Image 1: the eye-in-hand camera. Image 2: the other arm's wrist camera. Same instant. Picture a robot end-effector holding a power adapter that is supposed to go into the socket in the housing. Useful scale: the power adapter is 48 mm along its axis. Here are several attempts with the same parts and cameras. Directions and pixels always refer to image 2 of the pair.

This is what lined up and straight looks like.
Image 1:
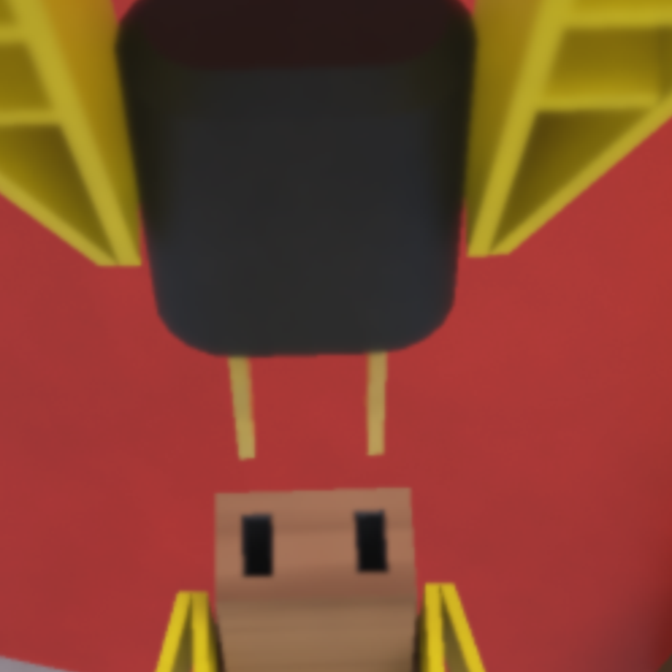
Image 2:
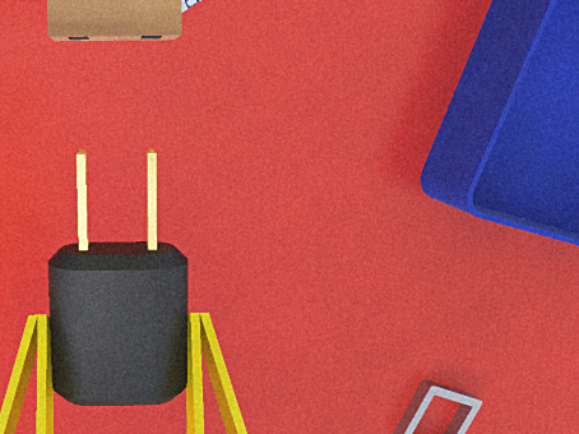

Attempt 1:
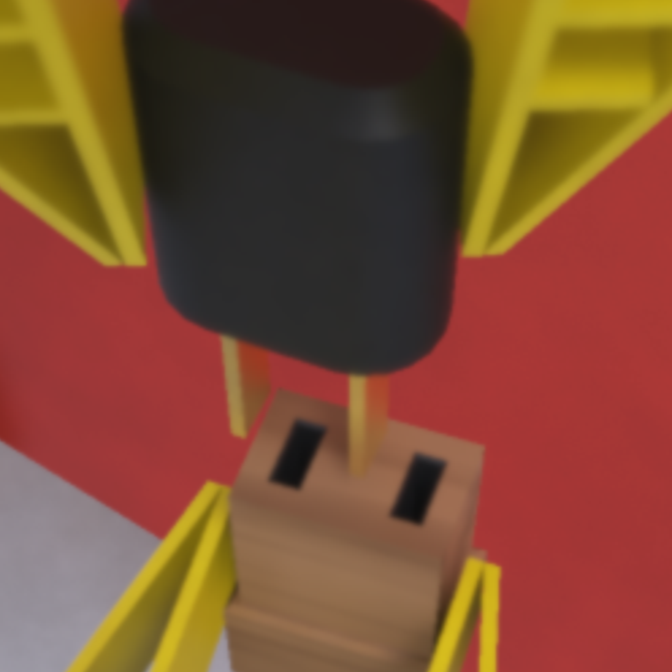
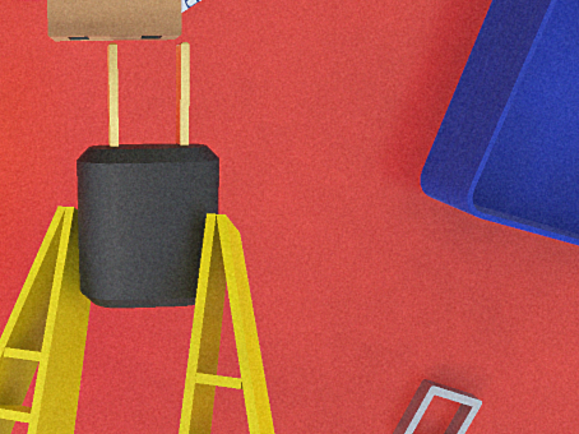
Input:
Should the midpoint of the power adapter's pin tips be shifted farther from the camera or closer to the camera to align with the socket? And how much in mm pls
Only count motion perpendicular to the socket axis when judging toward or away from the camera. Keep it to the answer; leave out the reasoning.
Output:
closer, 2.1 mm
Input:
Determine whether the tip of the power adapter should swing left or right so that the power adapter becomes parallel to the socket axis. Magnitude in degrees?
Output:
0°
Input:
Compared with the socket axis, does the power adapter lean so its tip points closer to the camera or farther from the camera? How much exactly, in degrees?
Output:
0°
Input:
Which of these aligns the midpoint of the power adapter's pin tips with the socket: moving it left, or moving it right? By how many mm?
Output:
left, 5.8 mm
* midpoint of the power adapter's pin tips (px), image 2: (147, 43)

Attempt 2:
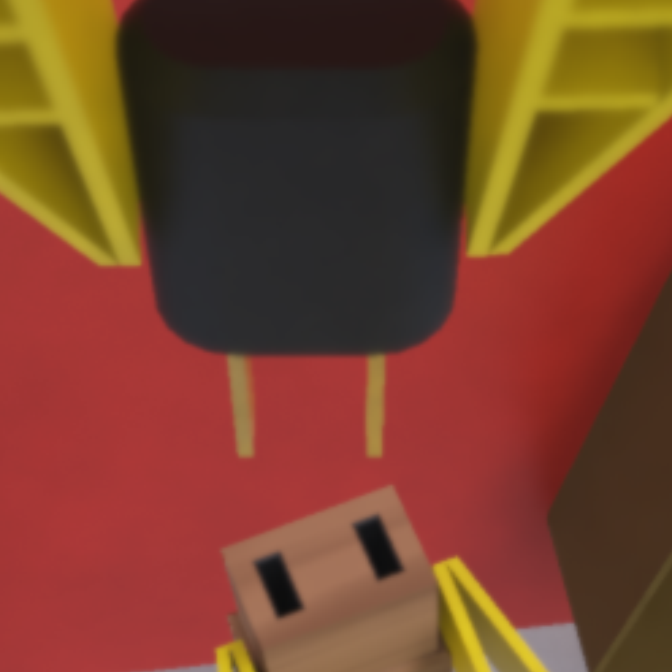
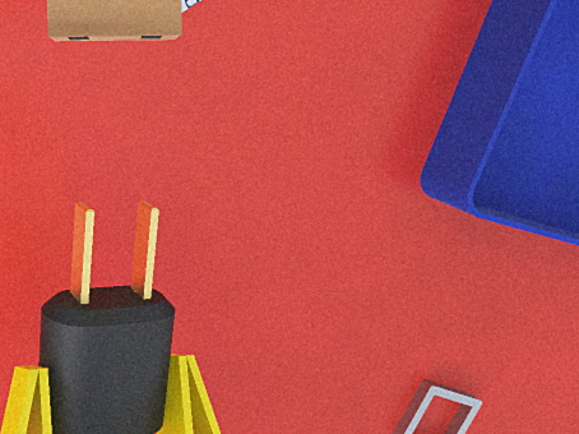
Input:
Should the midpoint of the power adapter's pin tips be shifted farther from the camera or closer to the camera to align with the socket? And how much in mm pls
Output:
farther, 0.3 mm
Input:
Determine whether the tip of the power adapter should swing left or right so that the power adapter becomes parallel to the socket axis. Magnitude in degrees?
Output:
left, 5°
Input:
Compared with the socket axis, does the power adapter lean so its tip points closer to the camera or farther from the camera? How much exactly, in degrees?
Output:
closer, 4°
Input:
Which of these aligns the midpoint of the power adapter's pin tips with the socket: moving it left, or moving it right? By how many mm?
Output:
0.0 mm
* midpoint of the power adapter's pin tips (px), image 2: (117, 204)

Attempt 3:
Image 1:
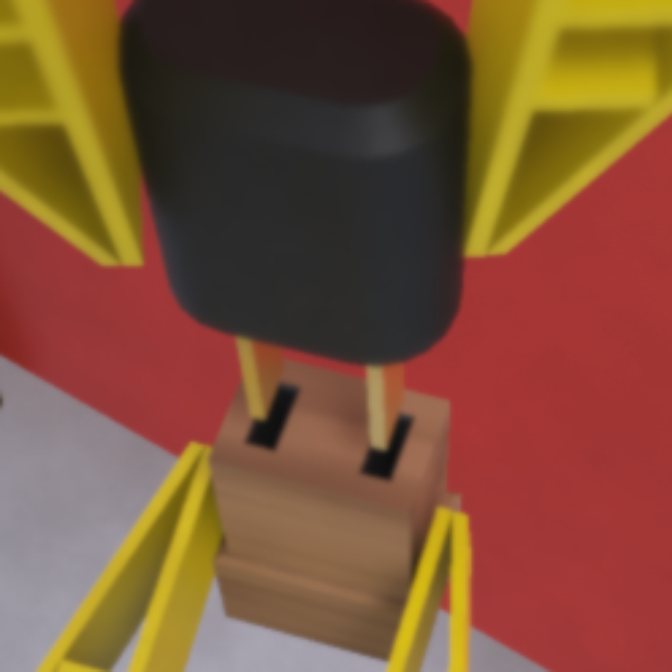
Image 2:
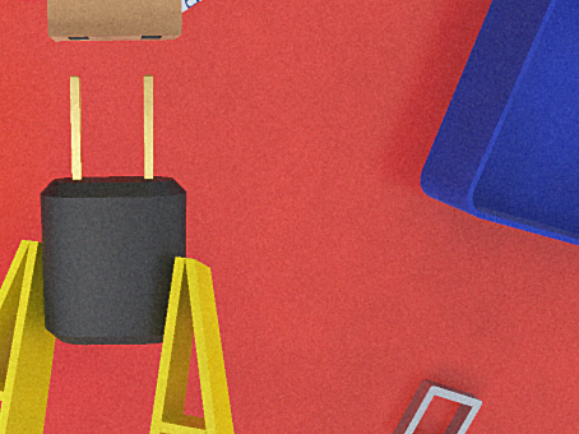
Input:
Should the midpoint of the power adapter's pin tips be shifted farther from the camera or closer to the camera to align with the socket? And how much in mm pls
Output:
farther, 1.7 mm
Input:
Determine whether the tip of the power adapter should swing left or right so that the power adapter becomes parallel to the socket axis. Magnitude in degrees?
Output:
0°
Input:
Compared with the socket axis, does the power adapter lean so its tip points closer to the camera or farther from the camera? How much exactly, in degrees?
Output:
farther, 2°
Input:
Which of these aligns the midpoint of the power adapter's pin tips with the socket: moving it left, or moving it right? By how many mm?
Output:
right, 0.7 mm
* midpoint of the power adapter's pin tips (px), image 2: (111, 75)
